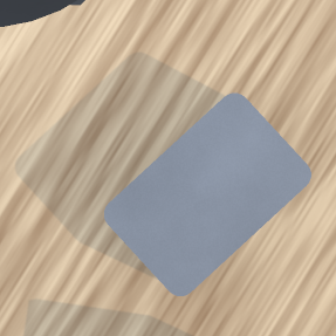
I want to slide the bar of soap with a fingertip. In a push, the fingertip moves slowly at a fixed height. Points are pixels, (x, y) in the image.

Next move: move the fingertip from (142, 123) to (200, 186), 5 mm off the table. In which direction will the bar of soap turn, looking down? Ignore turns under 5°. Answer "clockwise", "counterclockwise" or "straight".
straight
